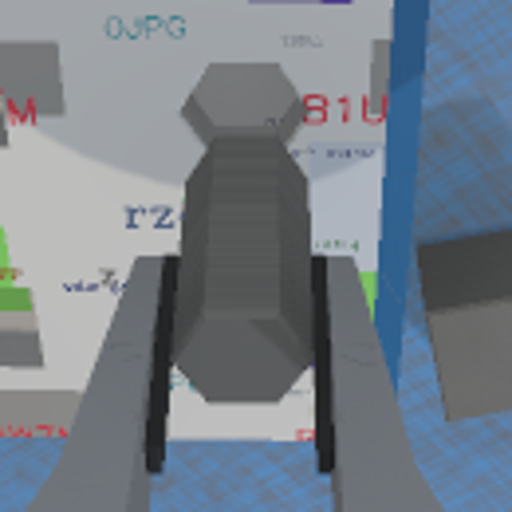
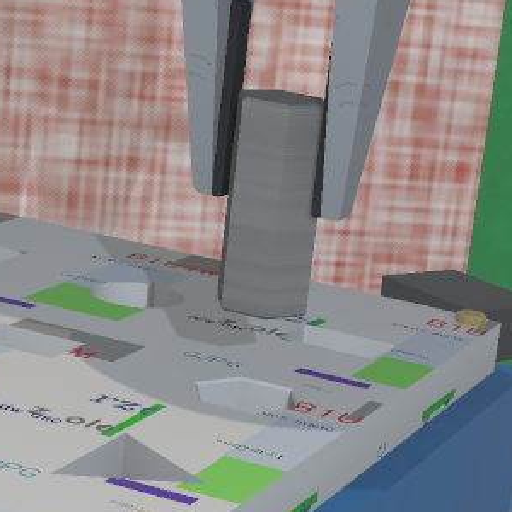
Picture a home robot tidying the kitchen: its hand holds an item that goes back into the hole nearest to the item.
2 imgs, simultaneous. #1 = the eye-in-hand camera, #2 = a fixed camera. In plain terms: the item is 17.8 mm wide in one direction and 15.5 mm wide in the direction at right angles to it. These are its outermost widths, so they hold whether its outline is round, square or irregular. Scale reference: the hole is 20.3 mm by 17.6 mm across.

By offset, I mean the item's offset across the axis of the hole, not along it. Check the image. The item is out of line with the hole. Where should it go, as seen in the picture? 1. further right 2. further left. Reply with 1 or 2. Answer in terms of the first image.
2
